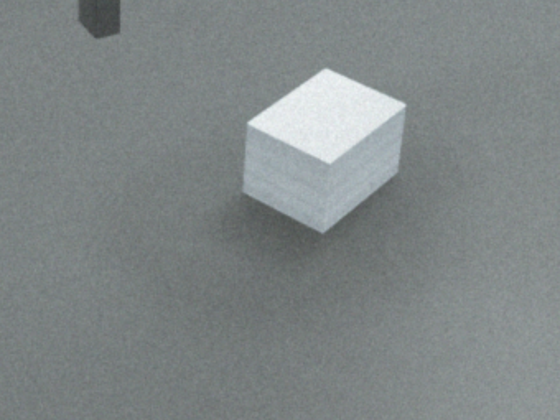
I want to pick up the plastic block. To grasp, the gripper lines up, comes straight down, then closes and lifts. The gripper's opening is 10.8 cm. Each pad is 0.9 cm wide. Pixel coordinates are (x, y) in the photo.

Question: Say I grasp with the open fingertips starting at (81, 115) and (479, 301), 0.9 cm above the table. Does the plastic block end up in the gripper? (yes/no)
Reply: no
